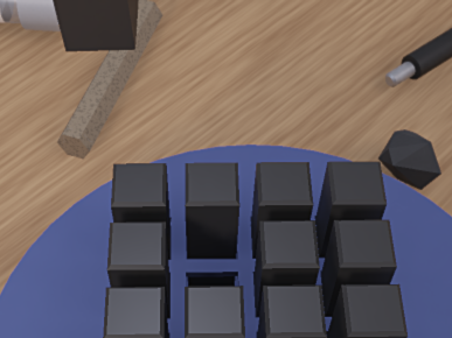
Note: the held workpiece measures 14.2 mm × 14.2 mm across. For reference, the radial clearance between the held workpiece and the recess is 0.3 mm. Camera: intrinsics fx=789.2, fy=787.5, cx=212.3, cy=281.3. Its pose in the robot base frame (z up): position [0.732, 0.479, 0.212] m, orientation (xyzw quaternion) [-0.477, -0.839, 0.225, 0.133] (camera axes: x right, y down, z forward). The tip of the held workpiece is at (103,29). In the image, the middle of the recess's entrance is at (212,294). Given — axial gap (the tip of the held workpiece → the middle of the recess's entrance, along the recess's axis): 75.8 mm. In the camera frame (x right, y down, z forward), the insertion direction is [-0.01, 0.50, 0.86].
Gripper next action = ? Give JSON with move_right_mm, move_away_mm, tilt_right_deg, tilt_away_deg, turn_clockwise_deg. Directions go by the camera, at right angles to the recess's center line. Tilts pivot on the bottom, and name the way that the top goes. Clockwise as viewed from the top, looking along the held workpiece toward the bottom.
{"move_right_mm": 21.3, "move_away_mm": -22.6, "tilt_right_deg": 2, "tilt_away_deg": 0, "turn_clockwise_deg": -1}
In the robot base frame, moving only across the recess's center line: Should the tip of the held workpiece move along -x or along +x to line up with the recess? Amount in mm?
6.0 mm +x
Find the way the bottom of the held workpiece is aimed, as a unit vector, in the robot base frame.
[-0.02, 0.04, -1.00]
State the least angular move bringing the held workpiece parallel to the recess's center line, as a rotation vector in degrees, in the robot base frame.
[-2, -1, 0]
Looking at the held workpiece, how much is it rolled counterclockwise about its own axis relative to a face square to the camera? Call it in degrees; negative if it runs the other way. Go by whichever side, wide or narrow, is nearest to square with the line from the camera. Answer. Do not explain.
-12
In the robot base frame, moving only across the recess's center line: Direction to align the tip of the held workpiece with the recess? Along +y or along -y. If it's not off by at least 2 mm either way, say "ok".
+y
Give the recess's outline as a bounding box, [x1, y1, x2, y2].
[185, 271, 240, 318]
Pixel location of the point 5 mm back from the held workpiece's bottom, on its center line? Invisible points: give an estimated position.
(99,10)
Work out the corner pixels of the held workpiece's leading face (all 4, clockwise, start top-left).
(76,10), (134,8), (131,50), (71,51)
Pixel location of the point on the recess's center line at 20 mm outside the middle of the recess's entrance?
(212,256)
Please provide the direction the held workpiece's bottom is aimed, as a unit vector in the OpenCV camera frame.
[0.04, 0.50, 0.86]
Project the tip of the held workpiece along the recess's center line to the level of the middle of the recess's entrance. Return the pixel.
(132,232)
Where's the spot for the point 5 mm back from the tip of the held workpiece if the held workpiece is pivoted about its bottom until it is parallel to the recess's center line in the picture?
(100,10)
